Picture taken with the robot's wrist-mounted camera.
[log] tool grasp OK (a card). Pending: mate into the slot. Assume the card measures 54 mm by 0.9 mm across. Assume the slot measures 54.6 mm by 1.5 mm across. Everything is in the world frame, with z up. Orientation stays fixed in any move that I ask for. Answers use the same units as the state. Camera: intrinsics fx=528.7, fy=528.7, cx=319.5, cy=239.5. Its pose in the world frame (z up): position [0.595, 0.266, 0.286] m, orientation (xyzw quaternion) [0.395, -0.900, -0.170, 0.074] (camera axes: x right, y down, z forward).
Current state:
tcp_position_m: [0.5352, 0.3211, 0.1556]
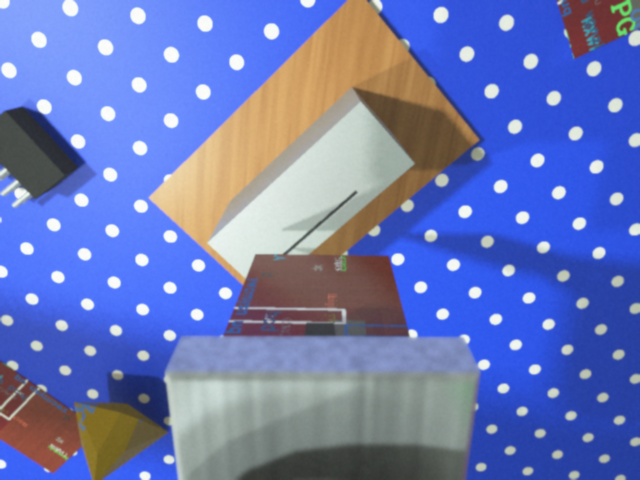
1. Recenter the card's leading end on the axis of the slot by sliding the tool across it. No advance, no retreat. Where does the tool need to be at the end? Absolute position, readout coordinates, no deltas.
[0.5404, 0.3232, 0.1556]
